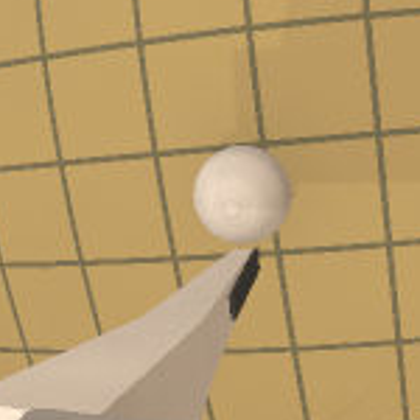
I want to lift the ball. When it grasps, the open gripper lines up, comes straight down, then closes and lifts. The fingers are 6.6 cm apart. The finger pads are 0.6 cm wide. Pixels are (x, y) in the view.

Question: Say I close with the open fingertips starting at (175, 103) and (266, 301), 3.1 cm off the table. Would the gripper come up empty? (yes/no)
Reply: yes
